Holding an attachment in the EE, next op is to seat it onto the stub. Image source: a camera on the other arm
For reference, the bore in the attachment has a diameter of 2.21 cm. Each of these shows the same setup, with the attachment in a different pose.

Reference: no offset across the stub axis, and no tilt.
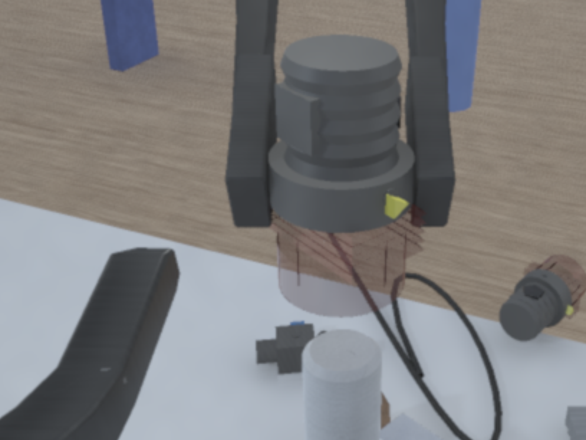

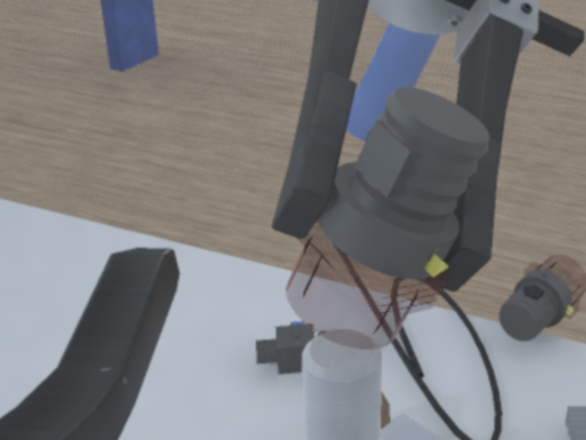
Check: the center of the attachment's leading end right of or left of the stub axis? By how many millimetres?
Right, 0.1 mm

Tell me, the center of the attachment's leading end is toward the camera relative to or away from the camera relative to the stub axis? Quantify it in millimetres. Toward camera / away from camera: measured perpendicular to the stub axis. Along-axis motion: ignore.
Away, 3.6 mm

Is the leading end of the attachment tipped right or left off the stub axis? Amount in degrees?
Left, 22.9°
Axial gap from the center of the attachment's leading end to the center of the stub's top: 11.0 mm

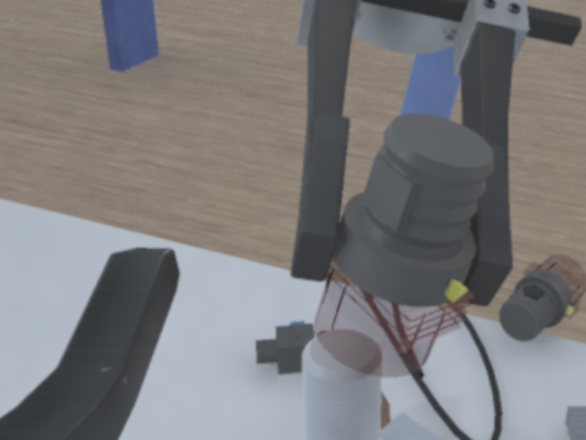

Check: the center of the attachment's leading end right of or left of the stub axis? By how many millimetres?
Right, 8.0 mm

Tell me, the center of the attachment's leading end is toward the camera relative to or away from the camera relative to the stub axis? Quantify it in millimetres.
Away, 0.6 mm

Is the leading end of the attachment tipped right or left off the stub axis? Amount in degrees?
Left, 14.6°
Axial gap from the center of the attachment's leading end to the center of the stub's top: 4.4 mm

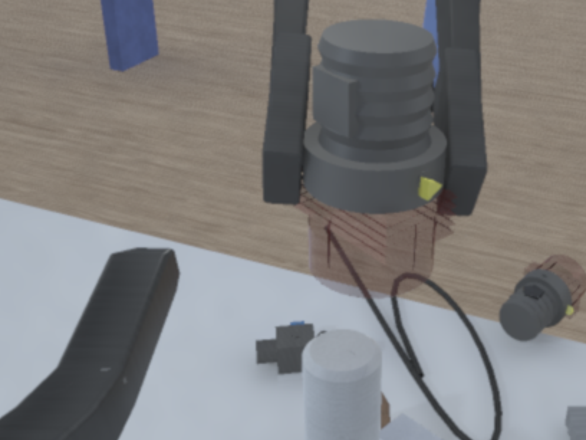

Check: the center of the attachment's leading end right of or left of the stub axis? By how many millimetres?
Right, 7.3 mm

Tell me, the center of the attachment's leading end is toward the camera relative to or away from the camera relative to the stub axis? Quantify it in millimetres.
Away, 3.7 mm

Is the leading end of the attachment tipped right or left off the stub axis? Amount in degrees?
Left, 0.6°
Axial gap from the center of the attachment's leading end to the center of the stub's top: 24.9 mm

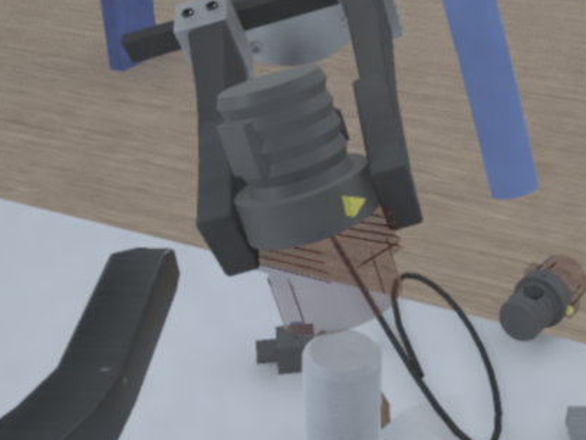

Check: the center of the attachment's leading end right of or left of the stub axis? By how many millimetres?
Right, 0.2 mm

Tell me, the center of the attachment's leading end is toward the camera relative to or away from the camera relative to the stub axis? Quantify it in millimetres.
Toward, 0.2 mm

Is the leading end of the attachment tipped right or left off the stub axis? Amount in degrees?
Right, 16.8°
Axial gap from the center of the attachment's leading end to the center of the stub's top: 15.0 mm

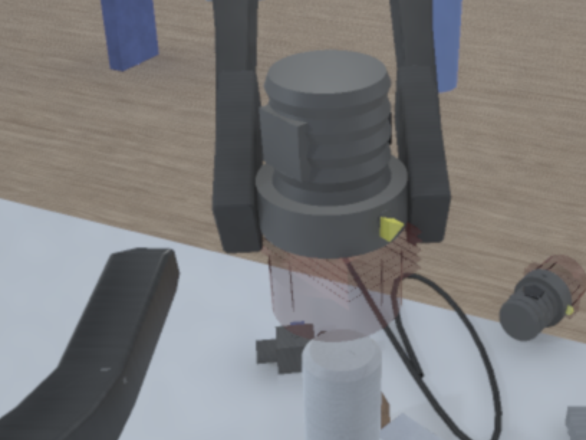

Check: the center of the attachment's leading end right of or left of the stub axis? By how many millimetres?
Left, 1.1 mm

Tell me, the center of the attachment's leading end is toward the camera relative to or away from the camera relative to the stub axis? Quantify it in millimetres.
Toward, 7.2 mm

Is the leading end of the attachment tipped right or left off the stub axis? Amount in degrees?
Right, 1.8°
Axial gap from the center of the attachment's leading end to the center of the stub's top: 21.2 mm

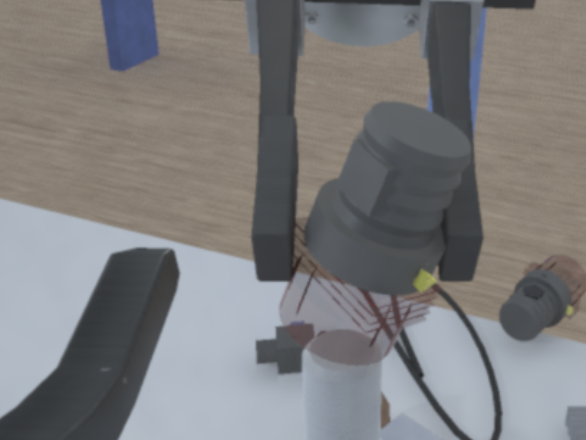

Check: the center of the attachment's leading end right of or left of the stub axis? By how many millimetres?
Left, 1.3 mm

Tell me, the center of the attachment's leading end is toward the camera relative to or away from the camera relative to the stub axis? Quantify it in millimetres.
Away, 1.6 mm

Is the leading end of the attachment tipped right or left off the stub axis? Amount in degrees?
Left, 19.2°
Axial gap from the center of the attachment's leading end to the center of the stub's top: 7.6 mm

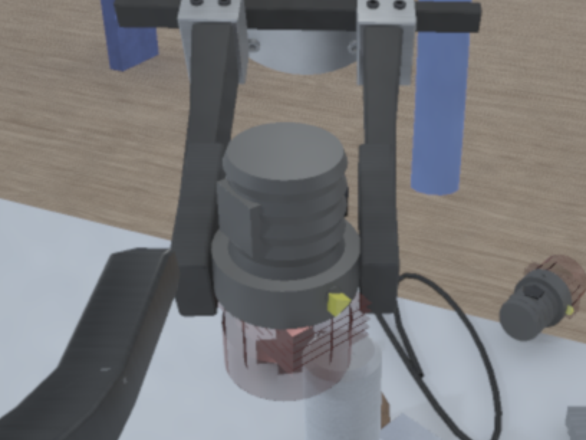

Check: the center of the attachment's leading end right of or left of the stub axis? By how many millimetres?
Left, 13.8 mm

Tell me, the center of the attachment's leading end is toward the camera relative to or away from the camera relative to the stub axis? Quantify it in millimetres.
Toward, 6.8 mm

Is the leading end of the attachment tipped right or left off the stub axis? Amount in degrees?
Left, 1.4°
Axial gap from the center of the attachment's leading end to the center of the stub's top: 4.8 mm
